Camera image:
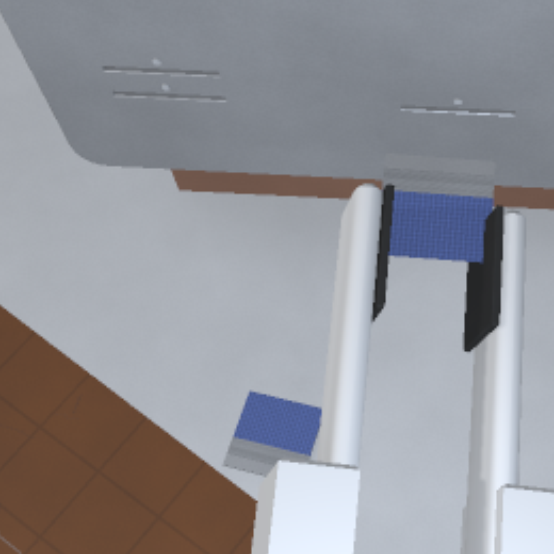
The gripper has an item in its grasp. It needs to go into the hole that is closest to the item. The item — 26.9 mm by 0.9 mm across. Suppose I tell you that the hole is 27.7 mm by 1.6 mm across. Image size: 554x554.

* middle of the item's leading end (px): (440, 158)
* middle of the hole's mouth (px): (457, 110)
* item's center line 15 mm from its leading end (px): (436, 212)
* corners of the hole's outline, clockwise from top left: (401, 106), (514, 111), (513, 115), (401, 110)
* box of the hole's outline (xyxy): [401, 106, 514, 115]
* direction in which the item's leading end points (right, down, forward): [0.06, -0.92, 0.39]
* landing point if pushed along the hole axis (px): (442, 122)
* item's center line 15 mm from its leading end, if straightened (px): (436, 210)
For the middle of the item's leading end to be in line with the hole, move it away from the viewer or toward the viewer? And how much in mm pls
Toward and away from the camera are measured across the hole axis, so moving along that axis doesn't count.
5.1 mm toward
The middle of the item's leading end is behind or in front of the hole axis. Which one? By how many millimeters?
5.1 mm behind
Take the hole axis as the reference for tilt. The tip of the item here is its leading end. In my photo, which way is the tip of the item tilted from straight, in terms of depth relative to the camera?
Toward the camera
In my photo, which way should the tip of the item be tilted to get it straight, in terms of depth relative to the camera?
Away from the camera
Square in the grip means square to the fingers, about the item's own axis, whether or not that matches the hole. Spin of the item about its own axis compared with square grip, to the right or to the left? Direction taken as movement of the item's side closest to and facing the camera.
left
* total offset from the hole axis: 6.1 mm
